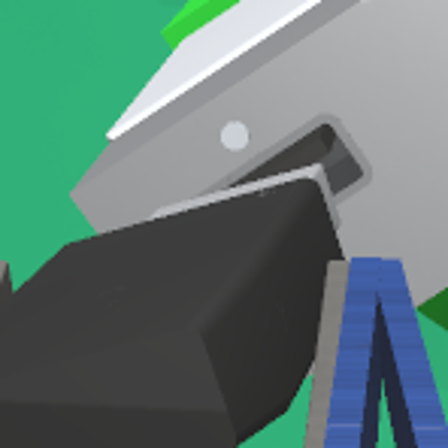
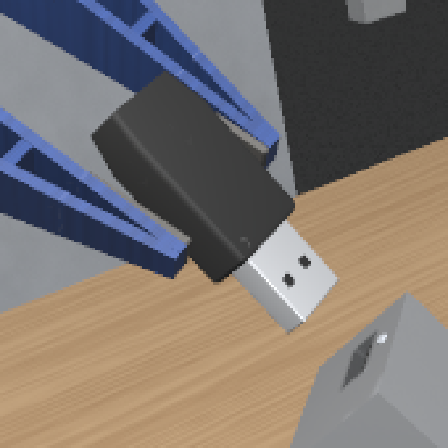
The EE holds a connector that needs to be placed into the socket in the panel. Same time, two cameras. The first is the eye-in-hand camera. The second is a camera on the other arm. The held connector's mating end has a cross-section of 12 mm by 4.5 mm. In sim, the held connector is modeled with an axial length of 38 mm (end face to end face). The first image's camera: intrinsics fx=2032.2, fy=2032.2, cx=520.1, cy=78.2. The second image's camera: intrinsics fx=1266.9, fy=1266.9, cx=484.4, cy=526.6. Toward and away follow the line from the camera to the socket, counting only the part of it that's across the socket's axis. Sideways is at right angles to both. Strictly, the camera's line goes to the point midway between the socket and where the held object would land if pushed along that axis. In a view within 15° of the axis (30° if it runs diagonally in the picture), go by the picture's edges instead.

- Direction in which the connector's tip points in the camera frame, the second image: [0.64, 0.69, 0.34]
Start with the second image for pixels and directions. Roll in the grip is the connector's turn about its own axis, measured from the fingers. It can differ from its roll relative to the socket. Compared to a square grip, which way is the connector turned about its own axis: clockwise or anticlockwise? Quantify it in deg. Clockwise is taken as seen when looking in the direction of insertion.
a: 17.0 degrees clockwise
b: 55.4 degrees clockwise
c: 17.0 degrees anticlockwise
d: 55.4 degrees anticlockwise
c
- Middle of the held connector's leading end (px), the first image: (248, 216)
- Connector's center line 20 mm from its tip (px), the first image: (174, 309)
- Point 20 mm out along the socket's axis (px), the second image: (261, 269)
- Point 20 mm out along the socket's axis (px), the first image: (245, 273)
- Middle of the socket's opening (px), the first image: (276, 193)
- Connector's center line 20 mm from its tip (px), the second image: (219, 202)
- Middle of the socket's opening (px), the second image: (359, 359)
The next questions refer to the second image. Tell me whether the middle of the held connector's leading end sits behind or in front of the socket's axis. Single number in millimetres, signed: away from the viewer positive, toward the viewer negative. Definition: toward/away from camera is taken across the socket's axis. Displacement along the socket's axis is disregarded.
-0.7
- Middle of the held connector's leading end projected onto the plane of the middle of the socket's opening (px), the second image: (365, 354)
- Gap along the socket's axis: 10.7 mm
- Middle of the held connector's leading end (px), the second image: (314, 306)
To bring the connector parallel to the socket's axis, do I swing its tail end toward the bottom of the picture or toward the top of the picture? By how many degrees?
4.9 degrees down
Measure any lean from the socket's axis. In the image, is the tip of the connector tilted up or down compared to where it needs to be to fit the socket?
down
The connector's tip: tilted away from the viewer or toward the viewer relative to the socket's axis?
Toward
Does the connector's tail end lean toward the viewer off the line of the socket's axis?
No
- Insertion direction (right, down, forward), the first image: [-0.02, -0.20, 0.98]
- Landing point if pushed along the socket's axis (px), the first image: (265, 177)
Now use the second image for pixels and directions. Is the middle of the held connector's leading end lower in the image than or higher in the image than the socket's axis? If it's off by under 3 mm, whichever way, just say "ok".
ok
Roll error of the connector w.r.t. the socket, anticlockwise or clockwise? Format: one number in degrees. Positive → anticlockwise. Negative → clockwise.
-16.6
